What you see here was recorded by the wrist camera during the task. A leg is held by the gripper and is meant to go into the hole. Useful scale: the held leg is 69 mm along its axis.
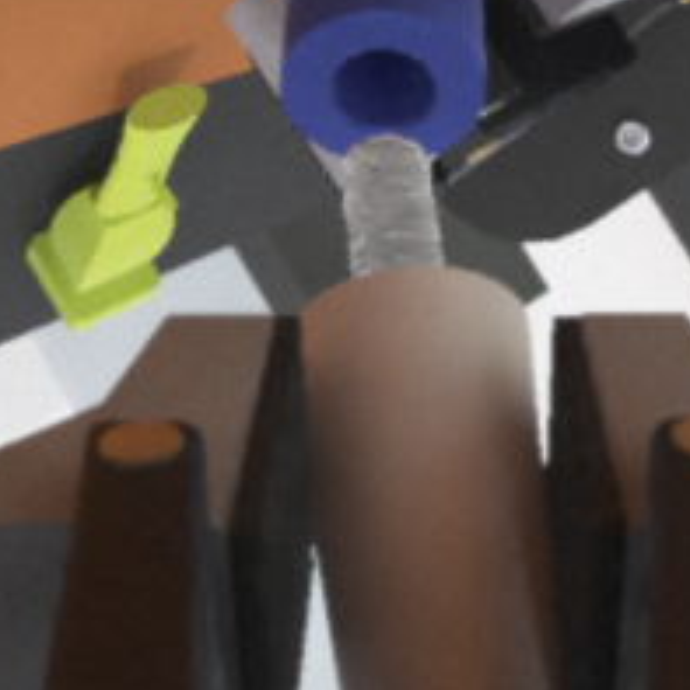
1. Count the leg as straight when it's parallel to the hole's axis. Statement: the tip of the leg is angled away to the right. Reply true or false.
false
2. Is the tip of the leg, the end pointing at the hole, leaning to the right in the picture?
No
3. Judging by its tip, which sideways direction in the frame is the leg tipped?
Left
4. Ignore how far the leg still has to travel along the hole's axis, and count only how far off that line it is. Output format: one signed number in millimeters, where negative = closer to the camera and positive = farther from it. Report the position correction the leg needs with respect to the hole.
-3.8
